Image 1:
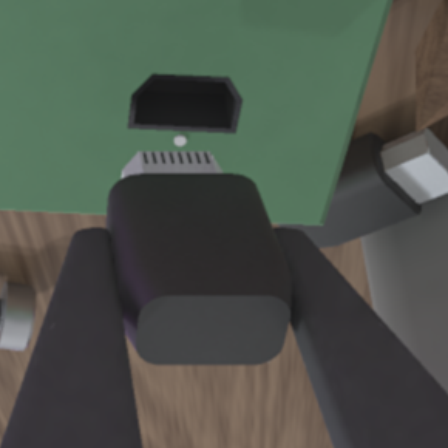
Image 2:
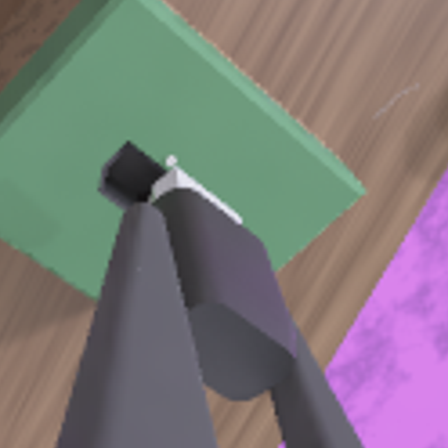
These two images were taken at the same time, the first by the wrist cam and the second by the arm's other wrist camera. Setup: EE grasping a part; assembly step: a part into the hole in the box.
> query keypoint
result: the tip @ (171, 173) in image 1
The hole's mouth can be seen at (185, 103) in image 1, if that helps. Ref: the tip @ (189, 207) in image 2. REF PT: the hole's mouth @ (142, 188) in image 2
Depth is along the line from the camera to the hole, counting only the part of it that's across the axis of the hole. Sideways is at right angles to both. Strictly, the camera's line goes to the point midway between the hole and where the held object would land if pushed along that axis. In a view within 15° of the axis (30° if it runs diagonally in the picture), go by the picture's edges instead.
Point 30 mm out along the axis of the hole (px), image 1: (203, 223)
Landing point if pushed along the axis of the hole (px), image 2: (173, 174)
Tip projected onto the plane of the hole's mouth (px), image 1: (166, 130)
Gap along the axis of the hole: 12 mm
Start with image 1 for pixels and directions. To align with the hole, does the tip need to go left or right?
Right
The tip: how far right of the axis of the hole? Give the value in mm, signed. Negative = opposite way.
-4
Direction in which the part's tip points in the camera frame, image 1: [0.00, -0.58, 0.82]
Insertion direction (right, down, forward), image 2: [-0.11, -0.54, 0.83]
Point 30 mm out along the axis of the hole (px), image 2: (181, 283)
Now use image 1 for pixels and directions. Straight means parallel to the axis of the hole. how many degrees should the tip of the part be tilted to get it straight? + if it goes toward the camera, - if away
+5°
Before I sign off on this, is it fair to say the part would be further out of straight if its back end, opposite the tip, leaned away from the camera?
No
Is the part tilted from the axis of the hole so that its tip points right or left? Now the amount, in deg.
4° left
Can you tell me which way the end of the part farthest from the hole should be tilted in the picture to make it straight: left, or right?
Left
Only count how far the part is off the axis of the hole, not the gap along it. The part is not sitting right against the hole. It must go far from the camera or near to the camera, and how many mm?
Near to the camera, by 5 mm.
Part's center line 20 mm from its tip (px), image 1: (190, 249)
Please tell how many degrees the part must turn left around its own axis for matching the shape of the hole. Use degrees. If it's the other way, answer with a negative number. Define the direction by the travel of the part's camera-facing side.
-1
